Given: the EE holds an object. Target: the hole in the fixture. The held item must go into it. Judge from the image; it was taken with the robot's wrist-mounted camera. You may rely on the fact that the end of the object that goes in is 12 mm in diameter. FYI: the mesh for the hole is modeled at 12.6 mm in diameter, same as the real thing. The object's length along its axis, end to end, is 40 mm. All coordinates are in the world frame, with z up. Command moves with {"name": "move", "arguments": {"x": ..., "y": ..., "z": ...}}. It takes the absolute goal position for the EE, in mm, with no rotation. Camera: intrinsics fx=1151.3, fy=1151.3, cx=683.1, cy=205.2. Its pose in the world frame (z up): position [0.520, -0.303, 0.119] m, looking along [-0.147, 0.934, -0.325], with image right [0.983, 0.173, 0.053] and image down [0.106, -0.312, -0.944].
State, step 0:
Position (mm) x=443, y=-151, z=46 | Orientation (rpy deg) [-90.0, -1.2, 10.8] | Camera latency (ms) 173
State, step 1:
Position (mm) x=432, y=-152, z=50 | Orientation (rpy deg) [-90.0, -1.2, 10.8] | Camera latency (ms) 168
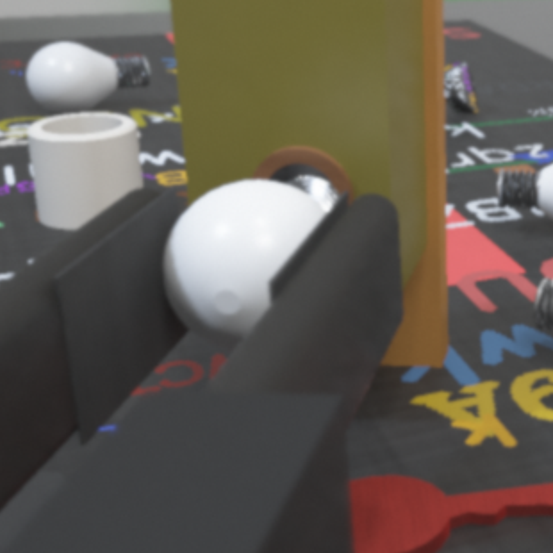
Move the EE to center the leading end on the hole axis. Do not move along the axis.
{"name": "move", "arguments": {"x": 428, "y": -153, "z": 49}}
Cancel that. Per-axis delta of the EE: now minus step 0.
x=-11, y=-1, z=4
